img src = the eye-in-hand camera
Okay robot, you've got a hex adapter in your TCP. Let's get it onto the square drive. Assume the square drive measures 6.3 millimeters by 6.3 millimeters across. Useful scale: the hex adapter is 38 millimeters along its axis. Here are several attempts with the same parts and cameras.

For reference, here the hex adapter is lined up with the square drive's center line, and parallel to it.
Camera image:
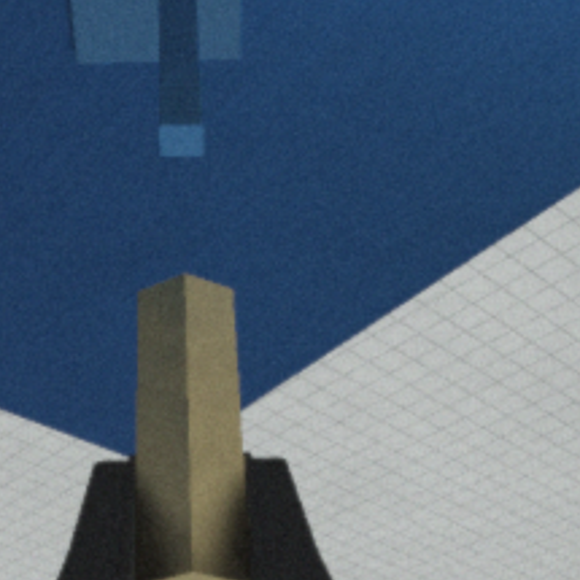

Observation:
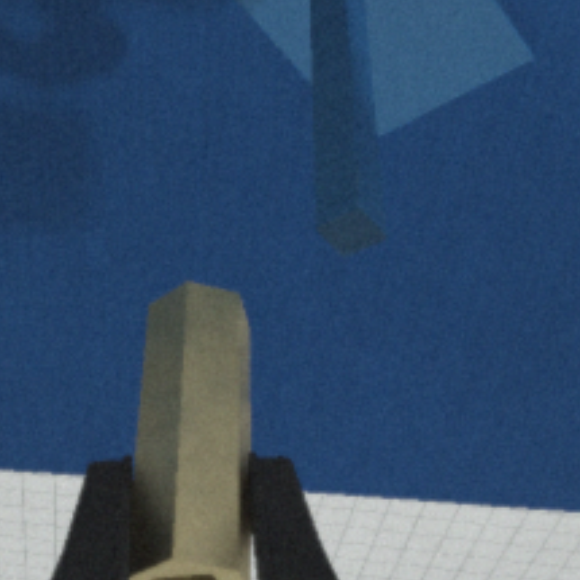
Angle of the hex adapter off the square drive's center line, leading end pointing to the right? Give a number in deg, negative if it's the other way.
-2

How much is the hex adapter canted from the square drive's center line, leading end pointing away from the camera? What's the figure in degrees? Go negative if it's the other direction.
+3

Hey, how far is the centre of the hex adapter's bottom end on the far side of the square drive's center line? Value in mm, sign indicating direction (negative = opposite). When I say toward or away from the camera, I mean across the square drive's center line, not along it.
+13.4
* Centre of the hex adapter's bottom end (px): (199, 315)
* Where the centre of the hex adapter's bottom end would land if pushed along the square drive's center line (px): (200, 302)
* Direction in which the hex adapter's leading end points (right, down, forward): [0.05, -0.65, 0.76]
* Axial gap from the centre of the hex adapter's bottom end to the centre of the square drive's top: 2.2 mm
